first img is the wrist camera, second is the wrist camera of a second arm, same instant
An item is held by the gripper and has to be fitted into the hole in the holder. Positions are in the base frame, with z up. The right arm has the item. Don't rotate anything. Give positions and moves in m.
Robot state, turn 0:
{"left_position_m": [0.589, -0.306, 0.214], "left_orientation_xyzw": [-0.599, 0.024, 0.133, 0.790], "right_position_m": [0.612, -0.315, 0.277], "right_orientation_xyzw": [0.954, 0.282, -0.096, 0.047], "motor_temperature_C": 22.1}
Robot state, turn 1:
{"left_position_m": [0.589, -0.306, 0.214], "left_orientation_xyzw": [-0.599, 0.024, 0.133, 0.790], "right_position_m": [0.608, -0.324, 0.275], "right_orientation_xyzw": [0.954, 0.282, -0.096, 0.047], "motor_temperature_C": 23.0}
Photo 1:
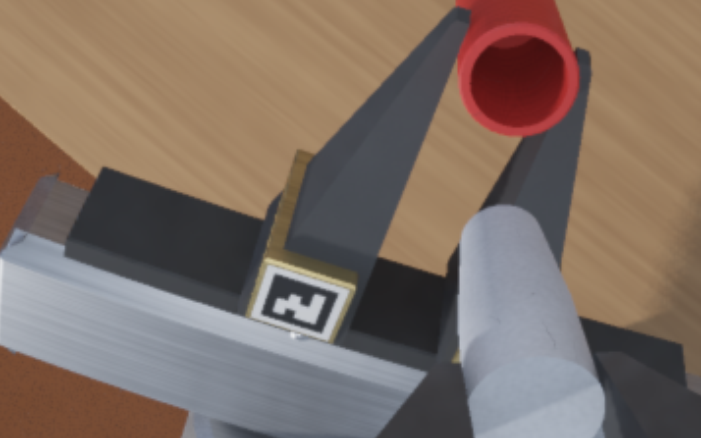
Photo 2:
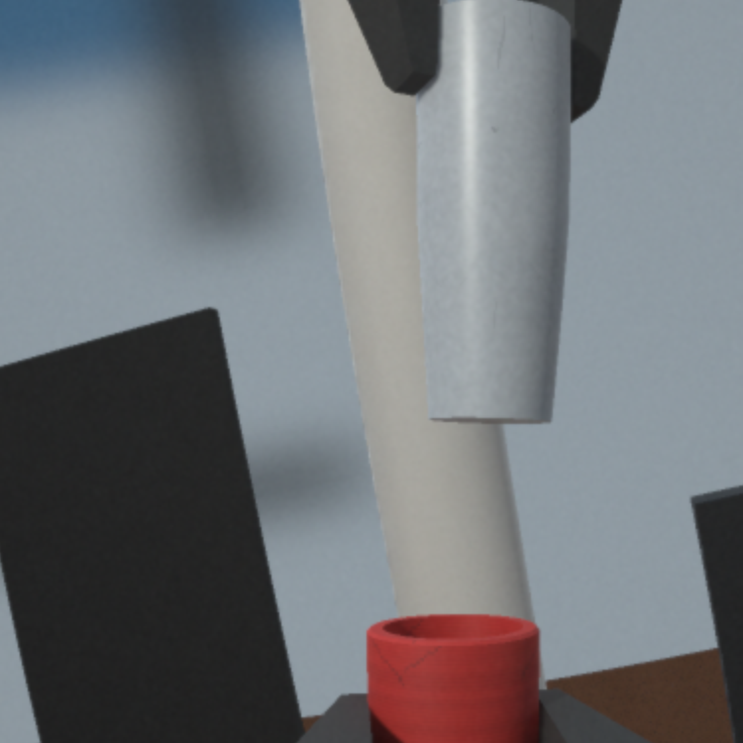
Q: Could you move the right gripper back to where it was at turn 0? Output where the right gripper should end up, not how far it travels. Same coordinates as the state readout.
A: [0.612, -0.315, 0.277]
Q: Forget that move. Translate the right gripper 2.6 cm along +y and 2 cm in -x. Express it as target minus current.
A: [-0.020, 0.026, 0.000]
